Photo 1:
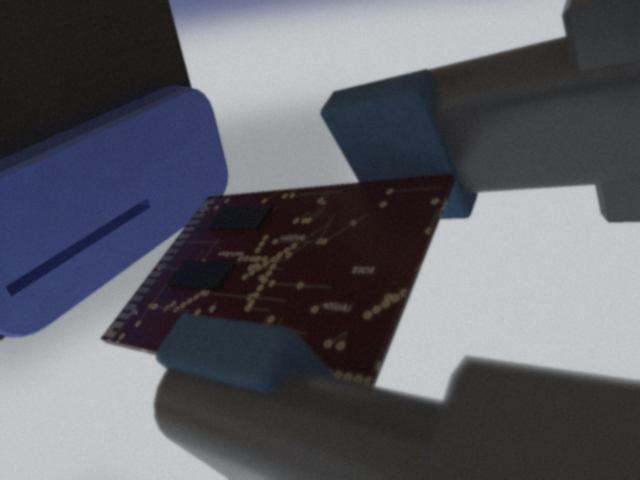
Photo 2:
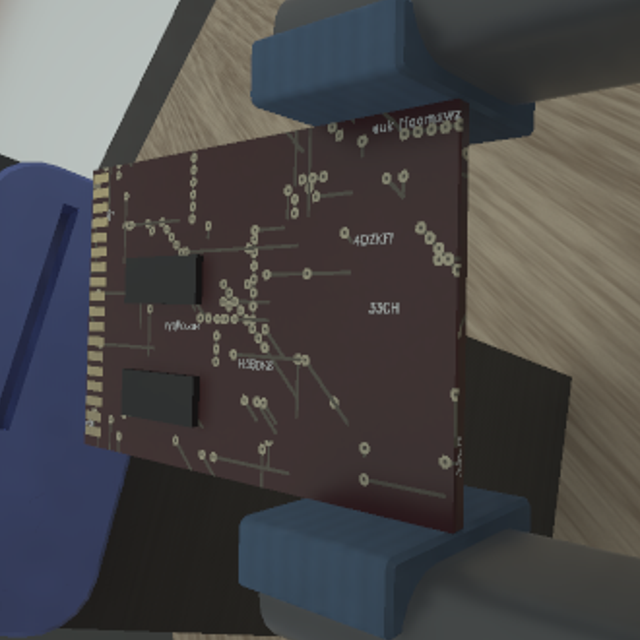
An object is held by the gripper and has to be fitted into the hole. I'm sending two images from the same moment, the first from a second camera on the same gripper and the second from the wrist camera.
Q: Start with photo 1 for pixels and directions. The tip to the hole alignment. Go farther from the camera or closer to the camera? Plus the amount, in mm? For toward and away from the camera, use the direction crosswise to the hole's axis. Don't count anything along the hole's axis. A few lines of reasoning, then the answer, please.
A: Photo 1: tip at [161, 263], hole at [86, 242]
Photo 2: tip at [93, 306], hole at [37, 313]
Let g be the gap along the axis, d the offset away from photo 1's camera, and s the offset downward in photo 1
s ≈ -1.0 mm
In photo 1 it looks 14.4 mm out along the axis: 0.59 g + 0.81 d + 0.01 s = 14.4
In photo 2 it looks 7.1 mm out along the axis: 0.23 g - 0.96 d - 0.17 s = 7.1
Solving: g = 25.8 mm, d = -1.0 mm
=> 1.0 mm farther

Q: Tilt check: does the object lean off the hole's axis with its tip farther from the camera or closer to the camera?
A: farther

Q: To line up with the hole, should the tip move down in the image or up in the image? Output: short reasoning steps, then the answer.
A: Tip at [161, 263], hole at [86, 242]
Gap along the axis ≈ 25.7 mm
Pushed straight in, it lands at [84, 236]
Its miss has a component of 4.3 px up in the image
Scale that way ≈ 4.4 px/mm
Offset = 4.3 / 4.4 = 1.0 mm
=> down

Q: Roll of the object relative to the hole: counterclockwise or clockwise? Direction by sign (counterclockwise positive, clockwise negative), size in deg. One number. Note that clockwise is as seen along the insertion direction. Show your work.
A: Across its tip, its midline runs from [102, 340] to [209, 199]
Matched to the hole, that would run from [84, 321] to [221, 217]
So it's rolled about 16° counterclockwise
=> +16

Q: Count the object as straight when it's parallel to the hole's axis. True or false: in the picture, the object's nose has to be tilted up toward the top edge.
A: True
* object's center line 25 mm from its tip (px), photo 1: [245, 266]
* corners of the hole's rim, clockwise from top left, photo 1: [5, 286], [147, 197], [150, 206], [11, 296]
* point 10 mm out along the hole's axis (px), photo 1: [114, 251]
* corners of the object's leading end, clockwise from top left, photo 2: [92, 170], [103, 172], [94, 442], [83, 443]
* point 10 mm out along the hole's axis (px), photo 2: [53, 309]
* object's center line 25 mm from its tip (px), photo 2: [213, 308]
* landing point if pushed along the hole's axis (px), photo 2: [45, 316]

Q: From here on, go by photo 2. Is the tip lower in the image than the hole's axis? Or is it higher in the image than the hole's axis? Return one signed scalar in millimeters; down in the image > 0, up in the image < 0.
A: +0.4

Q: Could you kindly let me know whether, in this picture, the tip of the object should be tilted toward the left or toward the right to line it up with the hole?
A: The tip should be tilted toward the right.

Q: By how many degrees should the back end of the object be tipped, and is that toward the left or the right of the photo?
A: 15°, toward the left.
